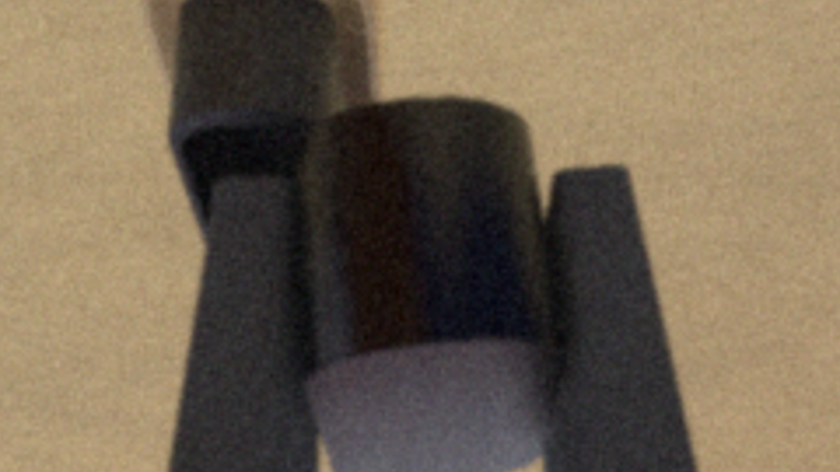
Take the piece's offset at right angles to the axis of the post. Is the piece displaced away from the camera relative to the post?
No
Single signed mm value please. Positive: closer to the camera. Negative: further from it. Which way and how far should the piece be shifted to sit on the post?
-1.9
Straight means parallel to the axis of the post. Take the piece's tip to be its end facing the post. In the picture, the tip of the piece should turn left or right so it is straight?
right
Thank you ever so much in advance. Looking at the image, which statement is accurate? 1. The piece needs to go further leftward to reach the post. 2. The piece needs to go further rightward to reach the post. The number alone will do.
1
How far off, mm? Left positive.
-9.4 mm
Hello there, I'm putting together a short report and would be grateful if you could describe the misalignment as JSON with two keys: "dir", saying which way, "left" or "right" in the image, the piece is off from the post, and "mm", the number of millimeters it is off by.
{"dir": "right", "mm": 9.4}
